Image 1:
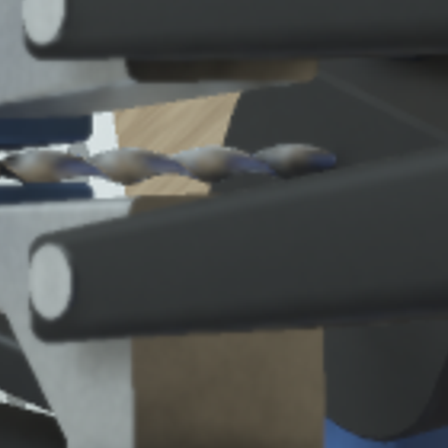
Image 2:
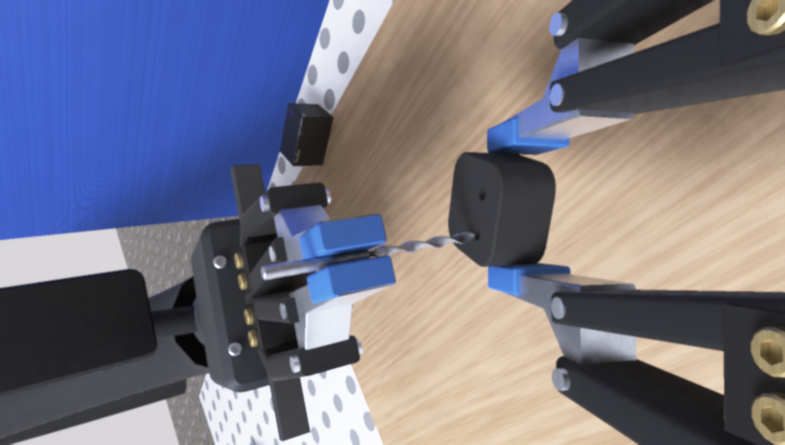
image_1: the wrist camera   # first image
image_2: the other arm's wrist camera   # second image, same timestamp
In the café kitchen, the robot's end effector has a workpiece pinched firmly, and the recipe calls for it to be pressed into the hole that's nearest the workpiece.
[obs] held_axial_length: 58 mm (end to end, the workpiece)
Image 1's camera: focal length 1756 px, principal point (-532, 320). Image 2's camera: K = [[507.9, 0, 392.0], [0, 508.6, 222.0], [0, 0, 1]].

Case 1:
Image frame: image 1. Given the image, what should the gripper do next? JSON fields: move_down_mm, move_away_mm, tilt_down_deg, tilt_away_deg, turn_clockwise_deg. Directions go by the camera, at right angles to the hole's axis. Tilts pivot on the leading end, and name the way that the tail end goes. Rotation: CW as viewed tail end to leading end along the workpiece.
{"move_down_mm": -0.2, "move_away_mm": 2.5, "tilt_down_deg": 9, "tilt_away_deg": -6, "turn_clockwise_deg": 0}
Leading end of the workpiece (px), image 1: (323, 162)
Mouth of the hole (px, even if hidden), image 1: (302, 164)
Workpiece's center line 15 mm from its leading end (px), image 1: (170, 165)
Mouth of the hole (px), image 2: (476, 234)
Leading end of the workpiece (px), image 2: (471, 236)
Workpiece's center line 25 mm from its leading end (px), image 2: (391, 250)
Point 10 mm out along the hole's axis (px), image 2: (443, 235)
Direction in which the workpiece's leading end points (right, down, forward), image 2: [0.88, -0.13, 0.46]
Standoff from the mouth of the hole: 0.3 mm
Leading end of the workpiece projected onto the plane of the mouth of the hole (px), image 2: (472, 236)
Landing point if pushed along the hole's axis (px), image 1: (326, 161)
